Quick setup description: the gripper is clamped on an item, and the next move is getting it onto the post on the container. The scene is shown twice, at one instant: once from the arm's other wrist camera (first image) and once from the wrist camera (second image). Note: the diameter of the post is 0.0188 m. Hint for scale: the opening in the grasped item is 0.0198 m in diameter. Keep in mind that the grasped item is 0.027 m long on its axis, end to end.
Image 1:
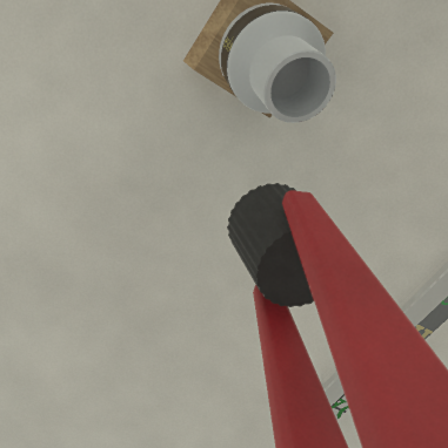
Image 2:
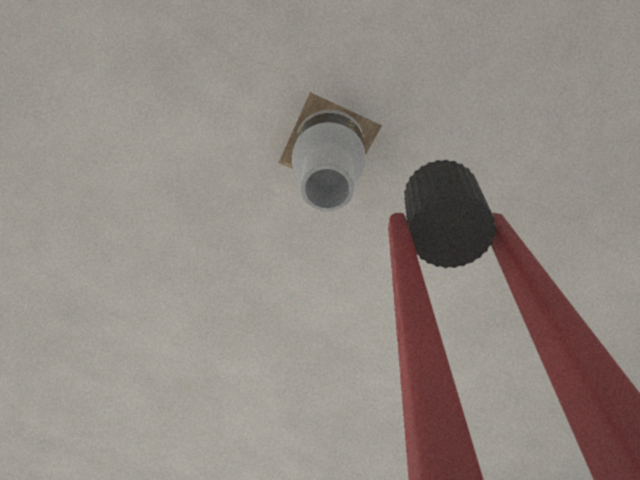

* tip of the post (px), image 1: (300, 88)
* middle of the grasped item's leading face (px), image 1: (267, 221)
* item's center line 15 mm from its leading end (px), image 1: (285, 245)
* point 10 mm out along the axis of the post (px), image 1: (312, 100)
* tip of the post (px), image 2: (327, 189)
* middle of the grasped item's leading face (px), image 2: (440, 193)
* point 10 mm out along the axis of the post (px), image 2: (326, 203)
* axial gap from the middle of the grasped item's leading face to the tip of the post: 3 mm
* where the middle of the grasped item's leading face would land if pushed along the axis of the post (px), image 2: (439, 189)
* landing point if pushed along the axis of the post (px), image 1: (265, 216)

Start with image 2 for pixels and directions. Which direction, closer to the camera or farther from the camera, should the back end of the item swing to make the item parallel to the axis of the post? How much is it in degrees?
5° farther

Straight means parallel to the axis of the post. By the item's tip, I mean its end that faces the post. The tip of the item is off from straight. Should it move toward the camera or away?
toward

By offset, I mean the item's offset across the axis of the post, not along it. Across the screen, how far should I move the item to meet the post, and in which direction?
38 mm to the left
